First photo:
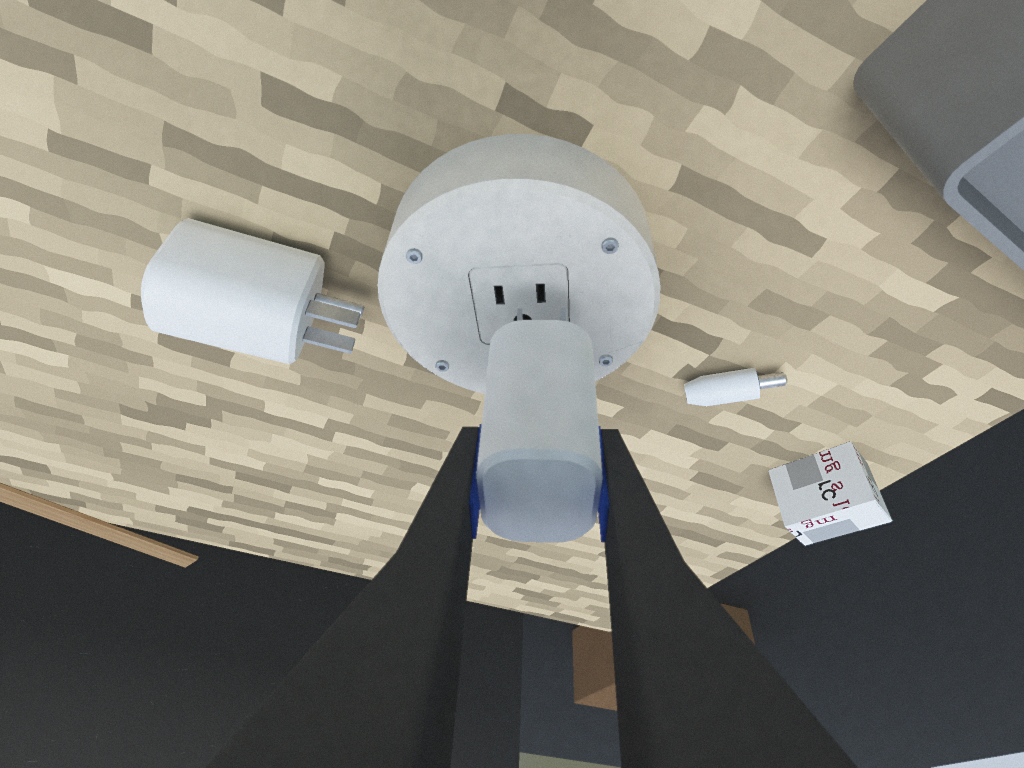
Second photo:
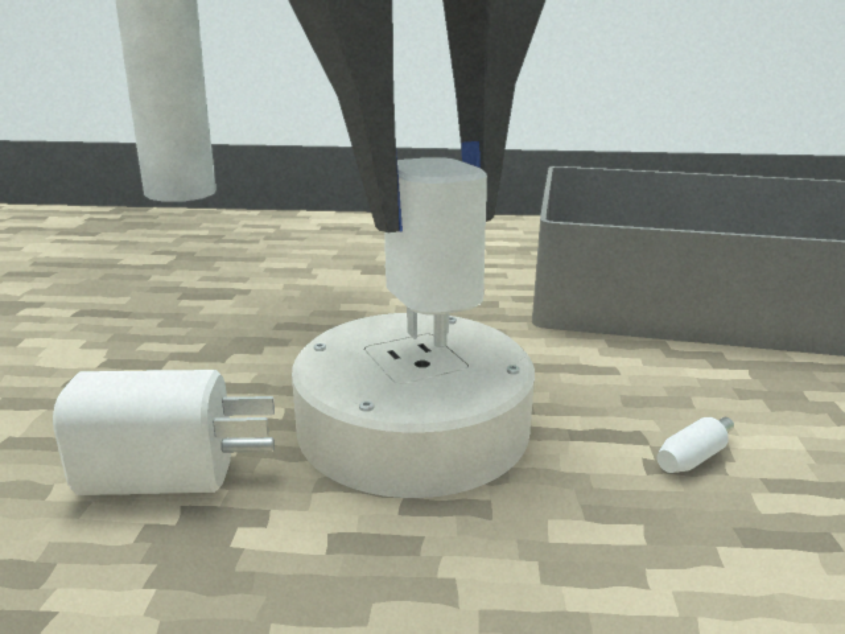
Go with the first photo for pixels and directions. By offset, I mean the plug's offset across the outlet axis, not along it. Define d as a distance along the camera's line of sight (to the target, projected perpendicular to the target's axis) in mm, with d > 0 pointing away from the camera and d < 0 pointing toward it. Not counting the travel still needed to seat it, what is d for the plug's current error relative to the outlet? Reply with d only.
2.2
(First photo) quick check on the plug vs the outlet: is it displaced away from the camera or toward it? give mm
away from the camera, 2.2 mm
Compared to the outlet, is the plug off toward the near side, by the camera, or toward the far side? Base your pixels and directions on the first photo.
Toward the far side, 2.2 mm.
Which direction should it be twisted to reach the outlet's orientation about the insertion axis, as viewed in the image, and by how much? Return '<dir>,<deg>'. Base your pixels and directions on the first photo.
counterclockwise,4
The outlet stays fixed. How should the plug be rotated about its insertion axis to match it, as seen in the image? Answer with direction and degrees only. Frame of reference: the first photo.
counterclockwise 4 degrees
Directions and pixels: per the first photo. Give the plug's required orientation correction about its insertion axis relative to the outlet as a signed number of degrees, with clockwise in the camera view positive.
-4°
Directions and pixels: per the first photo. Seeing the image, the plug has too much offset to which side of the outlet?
The right
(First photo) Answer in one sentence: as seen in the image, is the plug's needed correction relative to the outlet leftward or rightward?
Its needed correction is leftward.
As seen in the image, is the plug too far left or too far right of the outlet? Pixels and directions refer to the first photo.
Too far right
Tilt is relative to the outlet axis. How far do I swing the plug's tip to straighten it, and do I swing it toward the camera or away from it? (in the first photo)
2°, toward the camera
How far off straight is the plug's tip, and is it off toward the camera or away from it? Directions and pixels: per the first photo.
2°, away from the camera
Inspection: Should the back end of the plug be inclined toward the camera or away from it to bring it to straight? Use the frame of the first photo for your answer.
The back end should be inclined 2° away from the camera.
